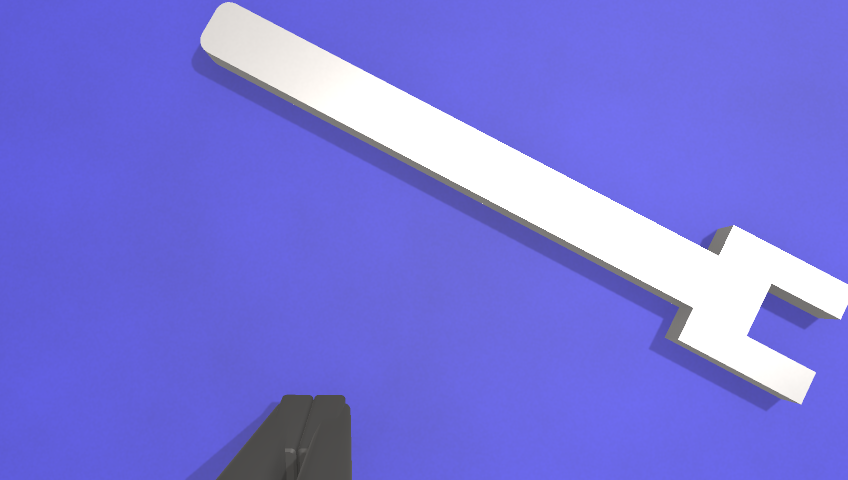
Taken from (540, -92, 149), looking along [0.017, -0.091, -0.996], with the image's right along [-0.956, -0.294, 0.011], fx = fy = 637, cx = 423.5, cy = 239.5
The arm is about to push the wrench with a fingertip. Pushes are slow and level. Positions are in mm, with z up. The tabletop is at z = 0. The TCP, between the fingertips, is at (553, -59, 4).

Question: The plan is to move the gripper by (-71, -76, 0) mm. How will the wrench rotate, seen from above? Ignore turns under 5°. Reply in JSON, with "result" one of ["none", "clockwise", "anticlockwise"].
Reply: {"result": "anticlockwise"}
